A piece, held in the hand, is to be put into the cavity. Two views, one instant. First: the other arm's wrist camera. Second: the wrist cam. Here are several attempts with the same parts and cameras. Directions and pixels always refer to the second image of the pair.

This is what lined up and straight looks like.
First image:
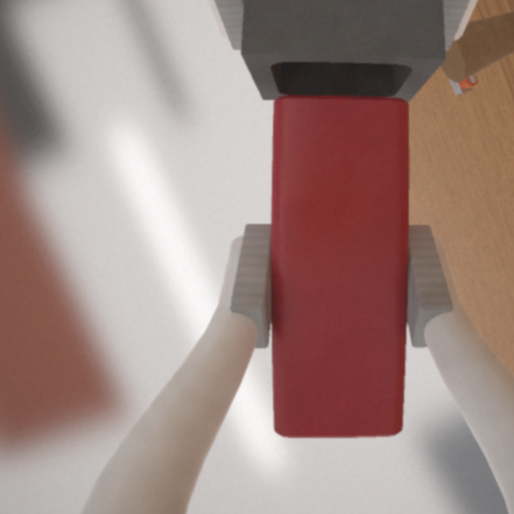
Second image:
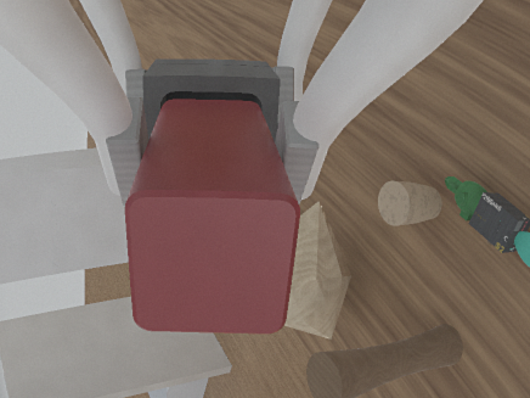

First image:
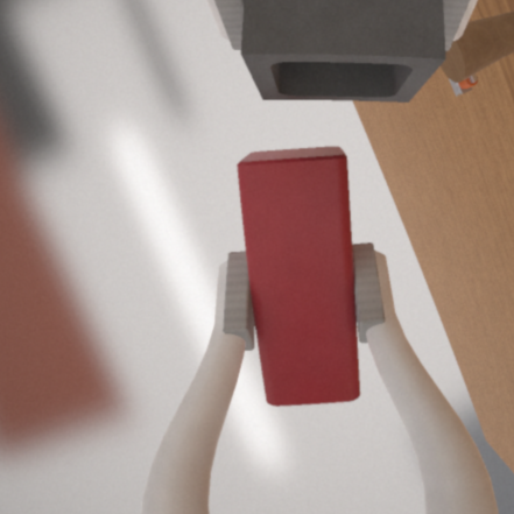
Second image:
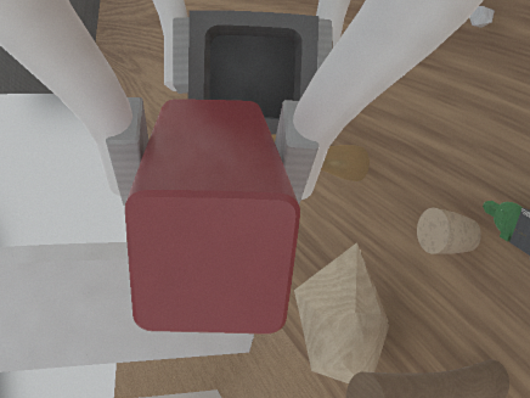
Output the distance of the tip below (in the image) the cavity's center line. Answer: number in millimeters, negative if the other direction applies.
20.1
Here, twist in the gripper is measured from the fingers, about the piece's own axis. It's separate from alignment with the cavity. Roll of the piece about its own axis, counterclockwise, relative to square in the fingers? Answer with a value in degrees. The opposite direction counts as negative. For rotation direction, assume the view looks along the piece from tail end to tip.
0
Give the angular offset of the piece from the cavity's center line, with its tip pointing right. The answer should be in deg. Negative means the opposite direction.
-4
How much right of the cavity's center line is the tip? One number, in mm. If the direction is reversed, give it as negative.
-10.2
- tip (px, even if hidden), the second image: (210, 145)

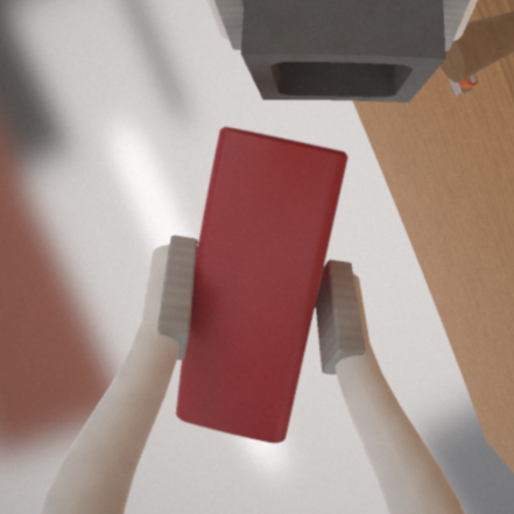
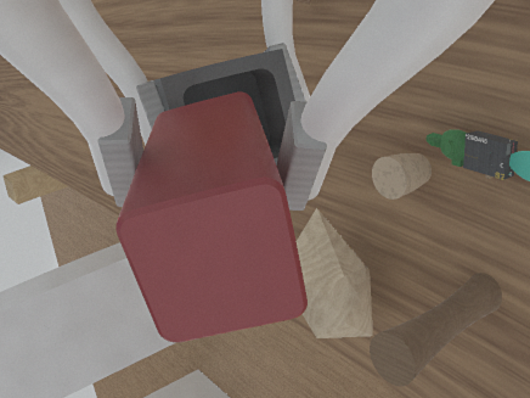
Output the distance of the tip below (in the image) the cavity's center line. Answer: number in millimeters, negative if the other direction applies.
5.7
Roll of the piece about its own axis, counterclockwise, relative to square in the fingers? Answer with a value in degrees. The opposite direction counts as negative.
17
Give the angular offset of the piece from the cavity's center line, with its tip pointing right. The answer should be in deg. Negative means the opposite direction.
9
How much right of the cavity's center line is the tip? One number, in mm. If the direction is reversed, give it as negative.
-8.7
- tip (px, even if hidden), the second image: (213, 145)

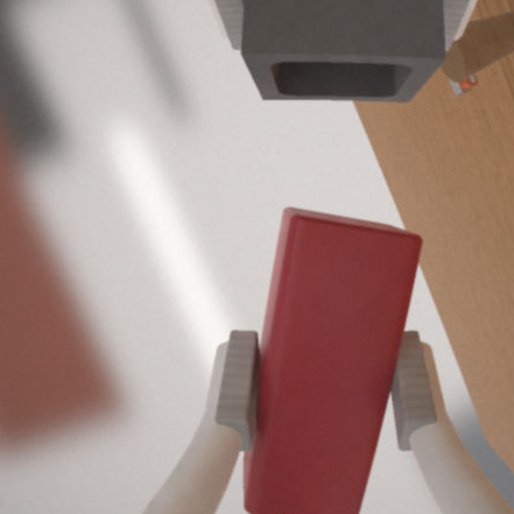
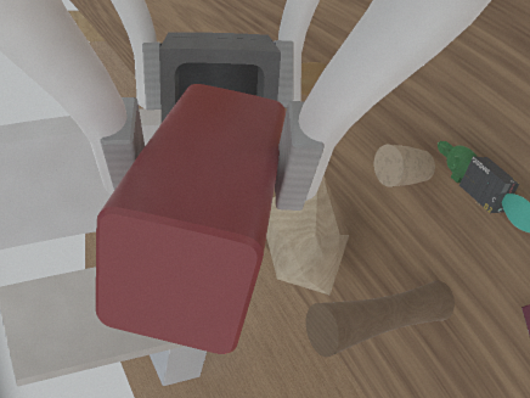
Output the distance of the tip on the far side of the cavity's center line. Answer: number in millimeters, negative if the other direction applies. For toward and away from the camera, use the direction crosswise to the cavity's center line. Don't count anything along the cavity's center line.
0.2
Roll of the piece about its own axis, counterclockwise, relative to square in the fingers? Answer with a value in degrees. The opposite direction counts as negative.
-8
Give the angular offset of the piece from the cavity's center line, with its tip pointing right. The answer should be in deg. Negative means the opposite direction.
10
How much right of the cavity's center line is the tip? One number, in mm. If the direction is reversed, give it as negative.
2.1
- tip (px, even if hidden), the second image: (229, 135)
